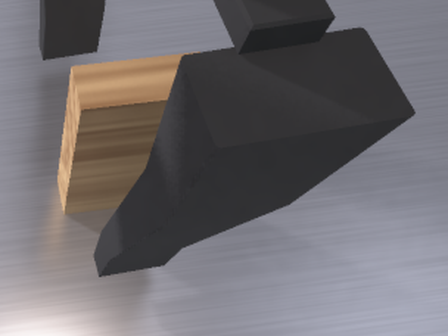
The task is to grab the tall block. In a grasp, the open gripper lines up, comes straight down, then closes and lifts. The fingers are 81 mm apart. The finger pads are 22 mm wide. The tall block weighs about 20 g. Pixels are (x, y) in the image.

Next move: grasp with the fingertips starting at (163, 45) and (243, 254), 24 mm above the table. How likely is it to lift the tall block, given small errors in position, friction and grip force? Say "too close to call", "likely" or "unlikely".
too close to call
